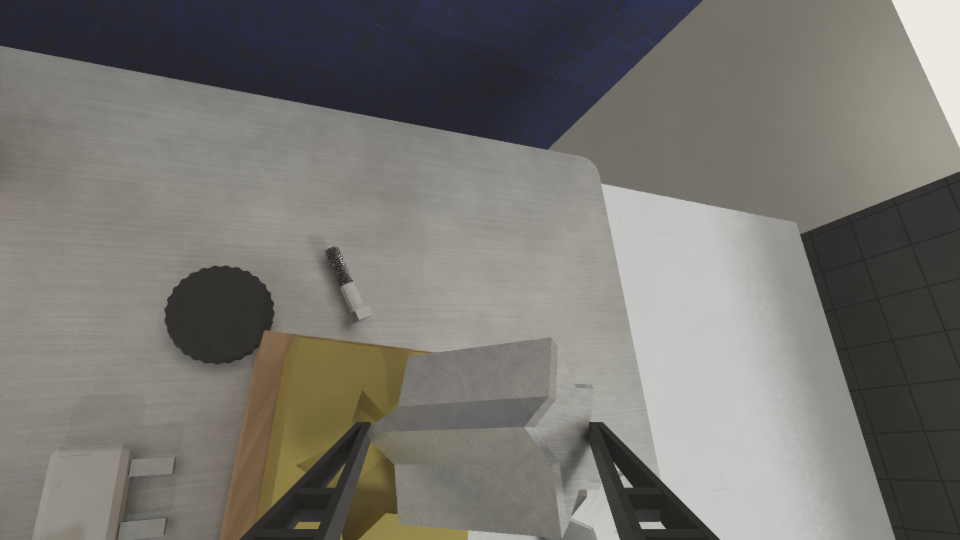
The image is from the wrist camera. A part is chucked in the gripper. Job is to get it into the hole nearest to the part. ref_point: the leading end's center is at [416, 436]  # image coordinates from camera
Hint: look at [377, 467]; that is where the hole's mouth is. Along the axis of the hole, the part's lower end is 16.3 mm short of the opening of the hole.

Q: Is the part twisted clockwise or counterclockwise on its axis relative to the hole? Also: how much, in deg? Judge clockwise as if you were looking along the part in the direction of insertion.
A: 2° counterclockwise
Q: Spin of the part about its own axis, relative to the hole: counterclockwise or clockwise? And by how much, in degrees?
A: 2° counterclockwise
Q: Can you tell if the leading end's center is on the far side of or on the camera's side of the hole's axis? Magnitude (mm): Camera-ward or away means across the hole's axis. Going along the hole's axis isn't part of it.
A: 6.7 mm to the far side
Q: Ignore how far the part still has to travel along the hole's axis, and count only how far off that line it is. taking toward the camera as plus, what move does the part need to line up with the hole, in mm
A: +6.7 mm
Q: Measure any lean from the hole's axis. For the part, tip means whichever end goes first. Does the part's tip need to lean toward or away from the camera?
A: It needs to lean away from the camera.
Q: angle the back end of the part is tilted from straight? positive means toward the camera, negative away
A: -32°
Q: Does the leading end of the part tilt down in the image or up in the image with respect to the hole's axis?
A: up
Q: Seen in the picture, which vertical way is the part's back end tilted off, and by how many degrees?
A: Down, 2°
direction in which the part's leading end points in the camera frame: [-0.84, 0.19, 0.50]
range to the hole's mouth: 16.2 cm
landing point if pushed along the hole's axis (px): [399, 438]
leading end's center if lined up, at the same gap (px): [393, 468]
